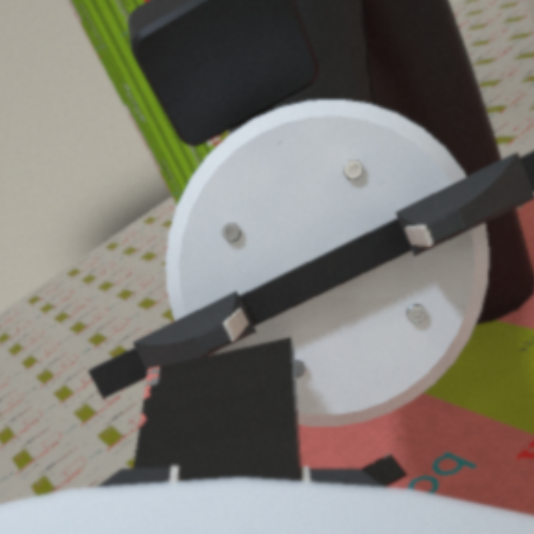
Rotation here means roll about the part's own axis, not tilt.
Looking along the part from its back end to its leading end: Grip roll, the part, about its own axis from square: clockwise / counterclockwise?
counterclockwise
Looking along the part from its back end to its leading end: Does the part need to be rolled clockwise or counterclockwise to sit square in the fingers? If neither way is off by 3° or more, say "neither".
clockwise
